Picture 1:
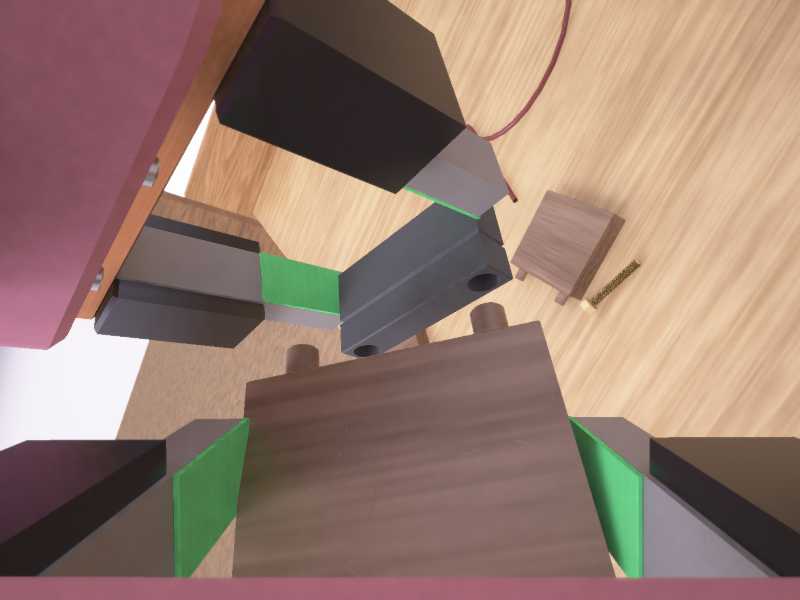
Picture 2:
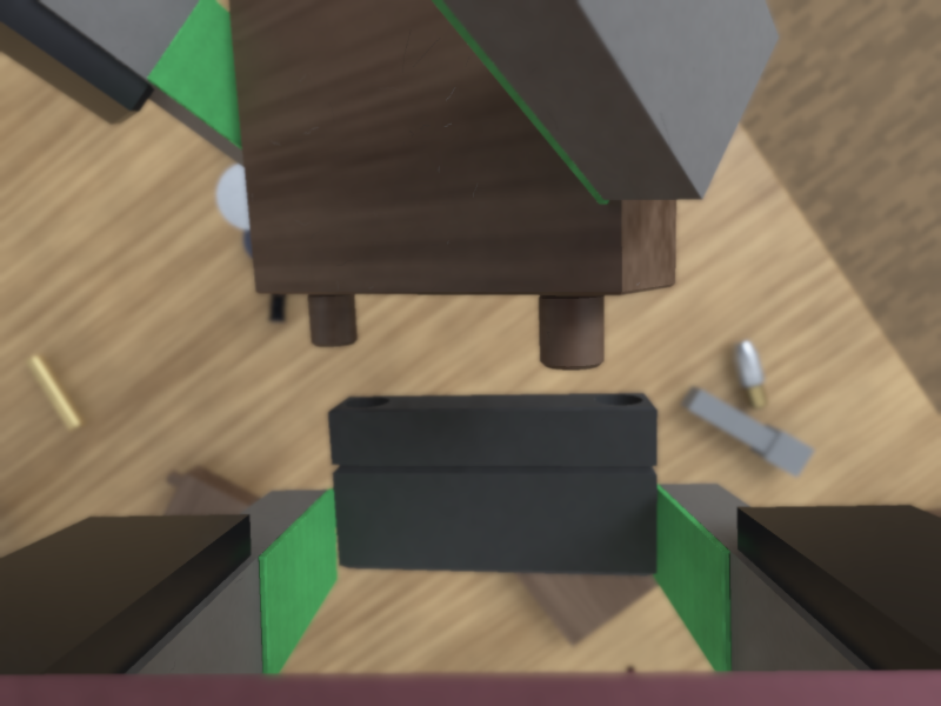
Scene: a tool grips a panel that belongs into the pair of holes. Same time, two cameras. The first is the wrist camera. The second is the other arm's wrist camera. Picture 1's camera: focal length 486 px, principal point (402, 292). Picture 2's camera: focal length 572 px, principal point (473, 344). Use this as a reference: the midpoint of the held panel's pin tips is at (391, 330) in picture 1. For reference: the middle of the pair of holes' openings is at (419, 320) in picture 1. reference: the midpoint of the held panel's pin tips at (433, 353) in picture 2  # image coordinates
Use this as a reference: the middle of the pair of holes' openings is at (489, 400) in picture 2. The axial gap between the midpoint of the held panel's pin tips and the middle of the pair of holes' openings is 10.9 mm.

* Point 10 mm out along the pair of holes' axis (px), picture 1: (424, 354)
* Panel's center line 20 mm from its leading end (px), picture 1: (401, 418)
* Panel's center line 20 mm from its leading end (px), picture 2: (426, 204)
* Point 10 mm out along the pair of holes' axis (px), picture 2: (487, 341)
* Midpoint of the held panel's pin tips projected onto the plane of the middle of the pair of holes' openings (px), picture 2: (437, 430)
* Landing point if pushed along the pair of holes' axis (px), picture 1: (387, 289)
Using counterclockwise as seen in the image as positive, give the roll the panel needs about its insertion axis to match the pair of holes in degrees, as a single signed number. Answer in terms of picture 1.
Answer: 31
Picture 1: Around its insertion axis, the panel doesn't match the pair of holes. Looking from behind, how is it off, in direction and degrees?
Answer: Clockwise by 31°
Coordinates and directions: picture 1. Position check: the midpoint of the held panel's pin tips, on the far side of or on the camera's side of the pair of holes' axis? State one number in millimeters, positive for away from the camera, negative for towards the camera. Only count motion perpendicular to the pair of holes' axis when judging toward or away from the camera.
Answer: -16.5
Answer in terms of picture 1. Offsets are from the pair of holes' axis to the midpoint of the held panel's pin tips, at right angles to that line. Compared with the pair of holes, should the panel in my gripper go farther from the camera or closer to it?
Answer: It should go farther from the camera.
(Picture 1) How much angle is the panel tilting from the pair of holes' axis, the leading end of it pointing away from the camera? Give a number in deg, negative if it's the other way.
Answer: 0
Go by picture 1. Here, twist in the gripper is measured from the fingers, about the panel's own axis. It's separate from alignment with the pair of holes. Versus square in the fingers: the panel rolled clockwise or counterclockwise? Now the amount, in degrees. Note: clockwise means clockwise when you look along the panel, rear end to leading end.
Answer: 14° counterclockwise
